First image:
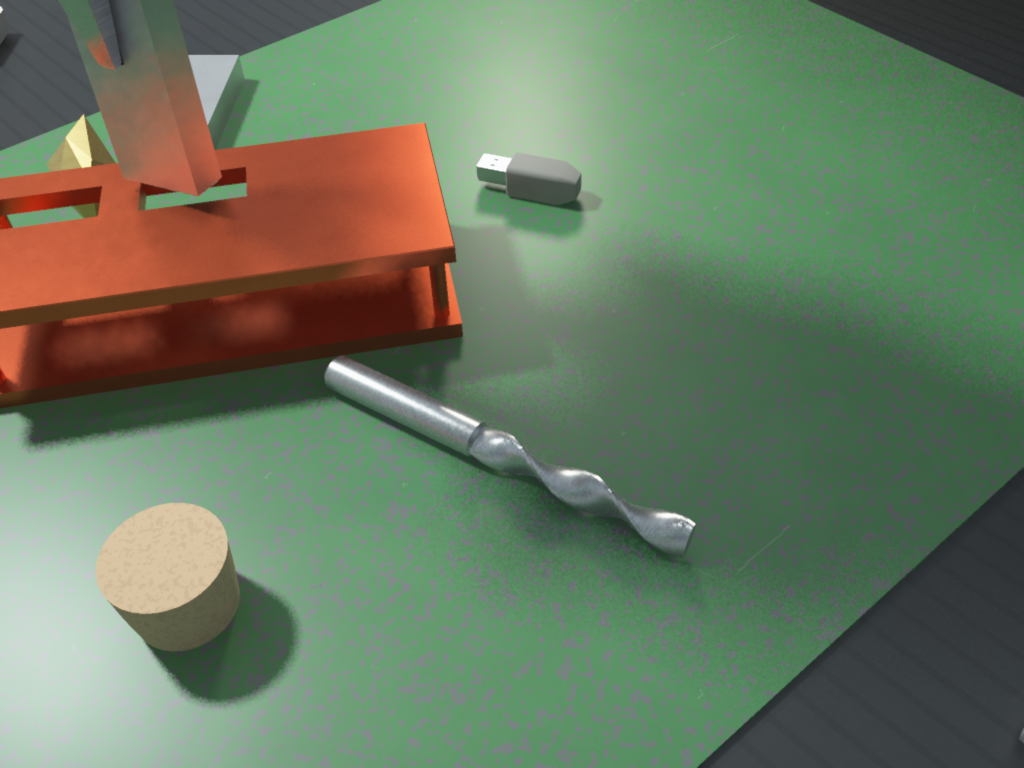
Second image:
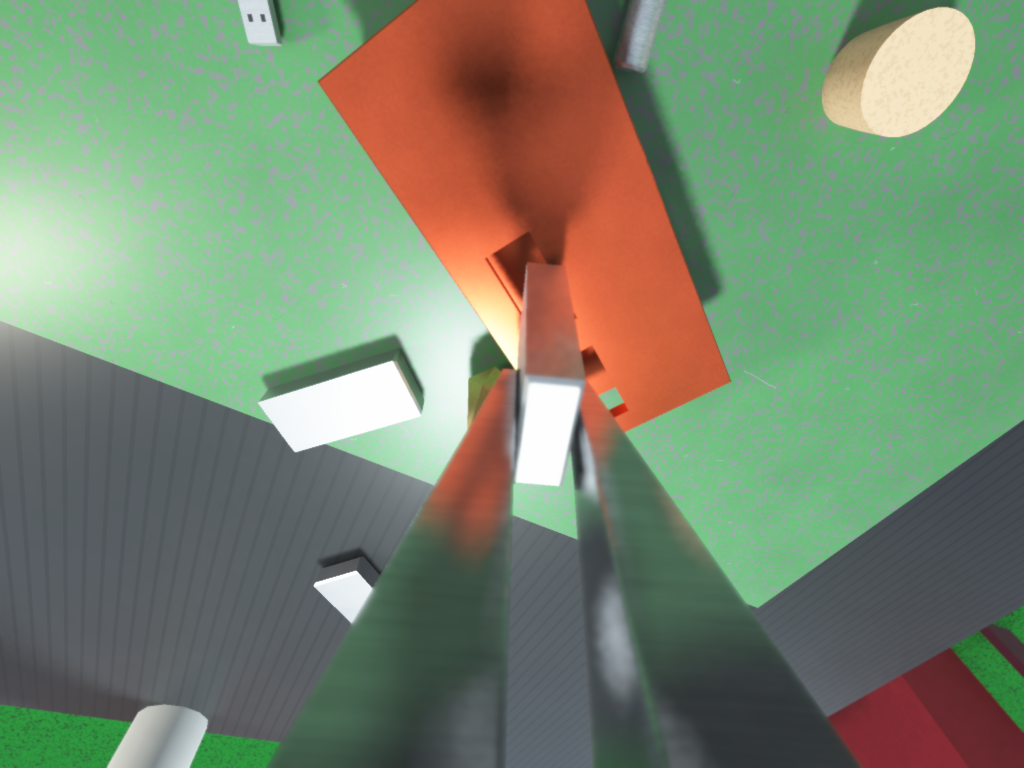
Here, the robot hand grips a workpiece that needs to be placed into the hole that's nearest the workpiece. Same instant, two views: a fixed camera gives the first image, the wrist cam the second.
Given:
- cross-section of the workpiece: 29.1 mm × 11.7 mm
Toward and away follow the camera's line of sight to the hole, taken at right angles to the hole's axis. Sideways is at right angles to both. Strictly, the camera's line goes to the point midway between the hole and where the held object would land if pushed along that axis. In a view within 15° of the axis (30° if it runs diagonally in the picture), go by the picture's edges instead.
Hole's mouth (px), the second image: [532, 289]
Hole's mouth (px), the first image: [193, 188]
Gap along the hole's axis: 3.3 mm
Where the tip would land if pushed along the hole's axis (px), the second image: [539, 303]
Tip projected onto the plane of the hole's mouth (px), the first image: [176, 189]
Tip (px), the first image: [173, 181]
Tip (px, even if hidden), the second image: [540, 306]
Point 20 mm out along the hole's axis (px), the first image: [175, 133]
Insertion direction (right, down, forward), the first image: [0.03, 0.67, 0.74]
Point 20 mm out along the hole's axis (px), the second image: [539, 313]
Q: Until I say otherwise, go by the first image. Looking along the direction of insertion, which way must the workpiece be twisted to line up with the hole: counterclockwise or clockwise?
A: counterclockwise
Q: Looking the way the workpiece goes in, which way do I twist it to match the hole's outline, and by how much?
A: Counterclockwise, 36°
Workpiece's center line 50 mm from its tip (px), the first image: [124, 23]
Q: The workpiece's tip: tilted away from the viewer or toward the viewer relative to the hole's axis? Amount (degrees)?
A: Toward, 6°
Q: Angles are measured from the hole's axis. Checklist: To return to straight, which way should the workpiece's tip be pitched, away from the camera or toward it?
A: The tip should be pitched 6° away from the camera.
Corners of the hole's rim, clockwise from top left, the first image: [140, 180], [246, 166], [246, 196], [137, 210]
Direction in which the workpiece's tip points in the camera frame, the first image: [0.05, 0.74, 0.67]
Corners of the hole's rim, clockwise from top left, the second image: [484, 258], [528, 230], [577, 318], [536, 340]
